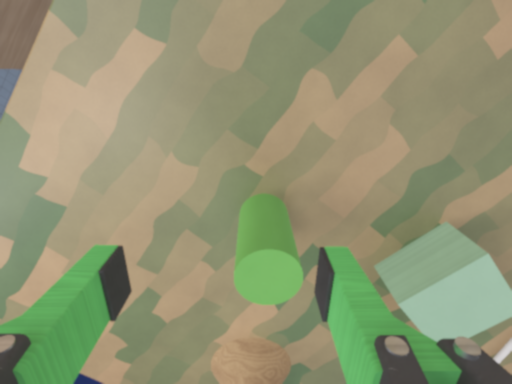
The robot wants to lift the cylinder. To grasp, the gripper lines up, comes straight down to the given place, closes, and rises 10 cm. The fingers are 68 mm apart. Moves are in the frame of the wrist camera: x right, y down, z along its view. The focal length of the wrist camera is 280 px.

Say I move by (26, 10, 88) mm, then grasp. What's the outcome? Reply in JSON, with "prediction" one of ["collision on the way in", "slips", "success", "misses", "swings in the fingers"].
{"prediction": "success"}
